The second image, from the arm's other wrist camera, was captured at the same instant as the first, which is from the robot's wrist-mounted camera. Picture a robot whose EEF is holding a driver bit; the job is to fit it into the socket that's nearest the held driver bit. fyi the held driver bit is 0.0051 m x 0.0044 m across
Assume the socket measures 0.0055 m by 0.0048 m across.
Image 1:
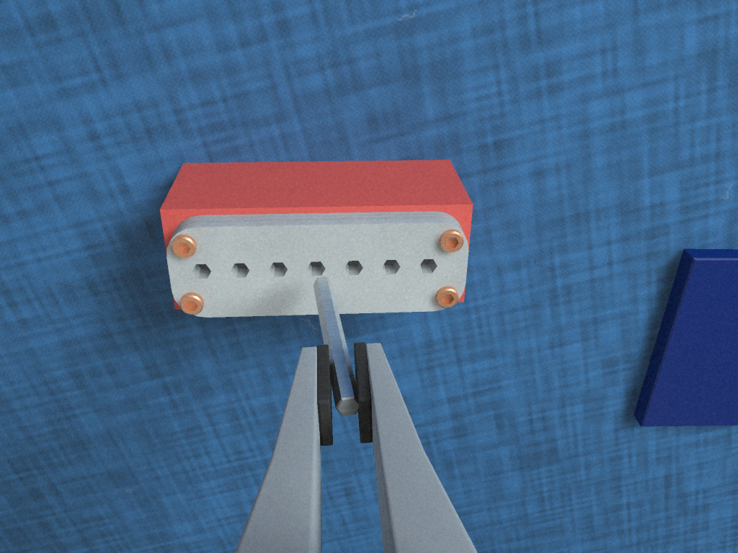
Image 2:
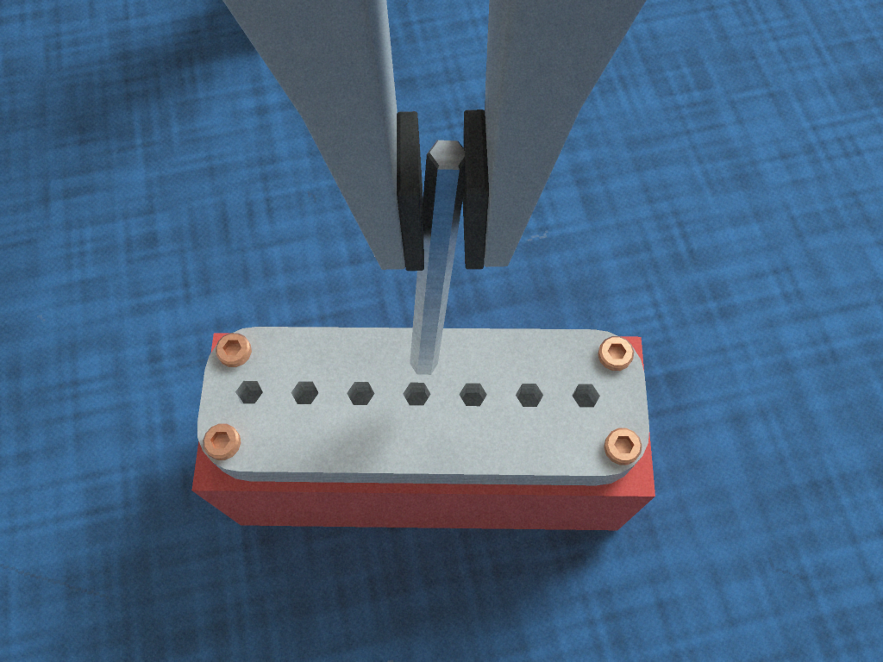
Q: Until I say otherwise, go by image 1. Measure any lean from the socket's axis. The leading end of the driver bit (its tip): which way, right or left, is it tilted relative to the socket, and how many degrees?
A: Left, 5°

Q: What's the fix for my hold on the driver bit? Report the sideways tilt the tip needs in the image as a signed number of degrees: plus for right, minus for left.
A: 5°

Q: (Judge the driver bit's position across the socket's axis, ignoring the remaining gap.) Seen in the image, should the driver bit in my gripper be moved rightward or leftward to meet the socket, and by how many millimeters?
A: Leftward, 2 mm

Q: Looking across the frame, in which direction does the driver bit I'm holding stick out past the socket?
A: To the right.

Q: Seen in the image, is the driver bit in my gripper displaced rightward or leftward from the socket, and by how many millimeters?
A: Rightward, 2 mm

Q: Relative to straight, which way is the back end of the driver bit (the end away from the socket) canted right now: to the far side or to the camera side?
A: Camera side

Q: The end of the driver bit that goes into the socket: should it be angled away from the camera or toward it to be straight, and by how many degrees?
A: Toward the camera, 5°

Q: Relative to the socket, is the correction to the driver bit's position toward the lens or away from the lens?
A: Away from the lens

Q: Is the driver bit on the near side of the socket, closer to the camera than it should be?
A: Yes
